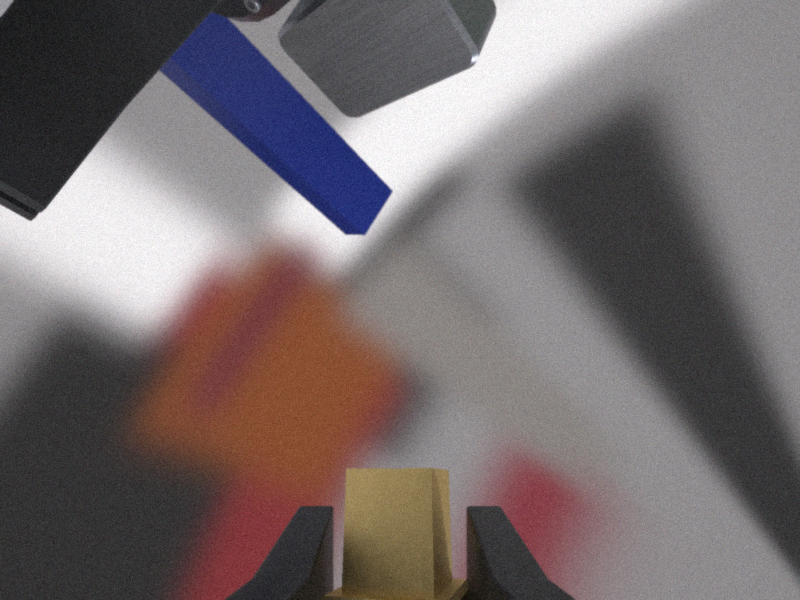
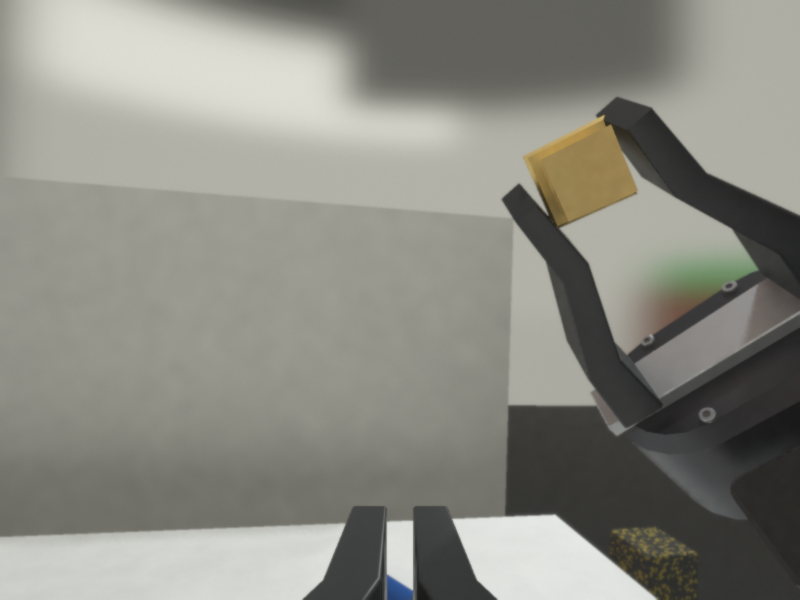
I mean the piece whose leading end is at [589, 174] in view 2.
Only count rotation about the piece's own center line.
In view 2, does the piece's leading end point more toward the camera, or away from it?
toward

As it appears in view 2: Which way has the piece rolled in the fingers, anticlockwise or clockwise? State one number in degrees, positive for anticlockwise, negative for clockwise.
-16

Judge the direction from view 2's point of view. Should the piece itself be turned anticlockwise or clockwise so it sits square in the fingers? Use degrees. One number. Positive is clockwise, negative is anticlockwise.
-16
